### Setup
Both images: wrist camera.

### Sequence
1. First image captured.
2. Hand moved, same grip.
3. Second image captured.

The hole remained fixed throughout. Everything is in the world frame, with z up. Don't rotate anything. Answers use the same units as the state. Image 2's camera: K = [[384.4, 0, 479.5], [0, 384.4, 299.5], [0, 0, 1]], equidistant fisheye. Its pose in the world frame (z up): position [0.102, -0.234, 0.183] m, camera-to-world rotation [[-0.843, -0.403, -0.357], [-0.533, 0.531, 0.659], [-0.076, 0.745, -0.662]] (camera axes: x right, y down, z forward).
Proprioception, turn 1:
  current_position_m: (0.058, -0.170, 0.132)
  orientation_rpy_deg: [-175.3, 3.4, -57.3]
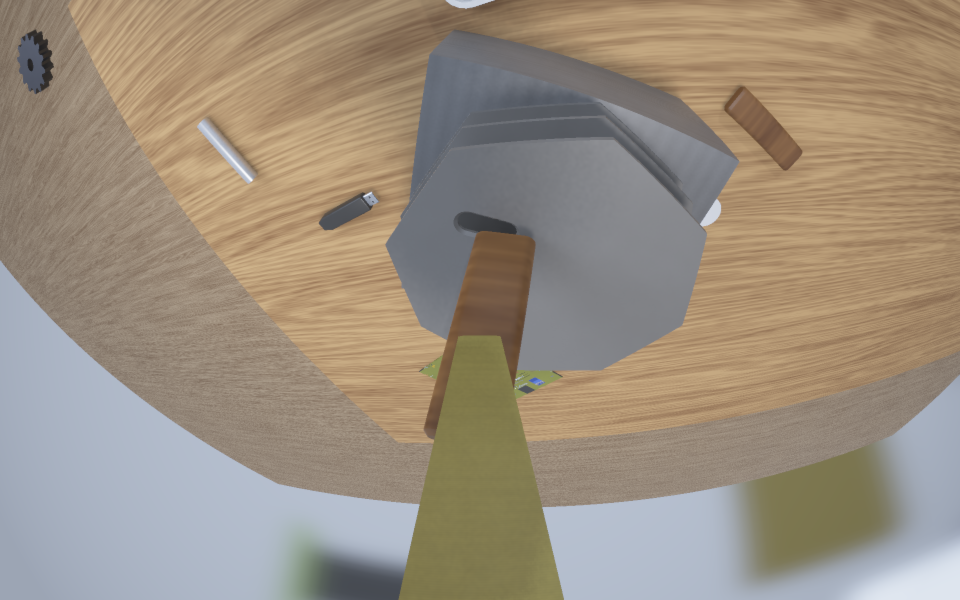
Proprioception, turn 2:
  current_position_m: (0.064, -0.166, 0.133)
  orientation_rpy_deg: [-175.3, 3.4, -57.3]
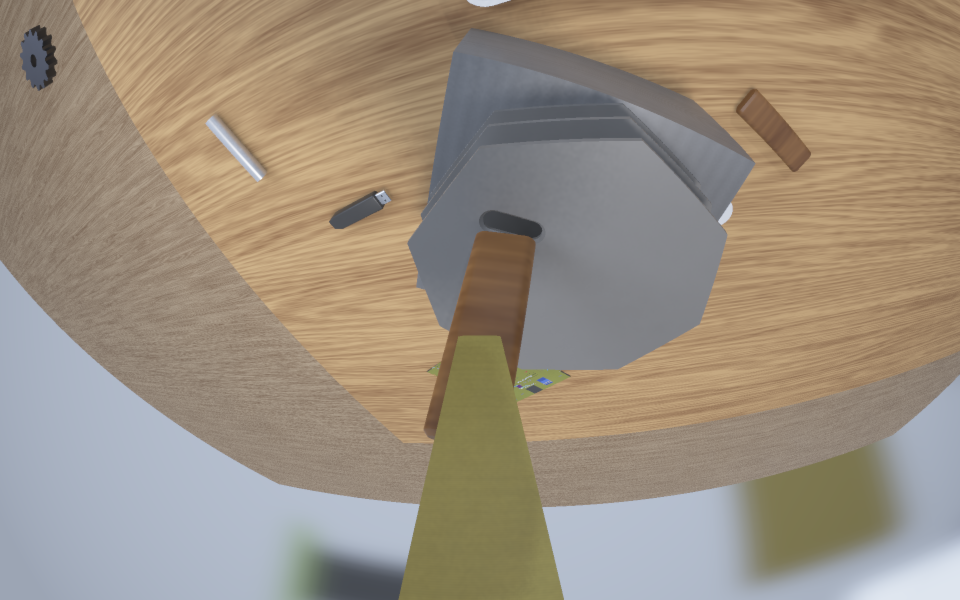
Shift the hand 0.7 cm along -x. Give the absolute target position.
(0.057, -0.166, 0.133)
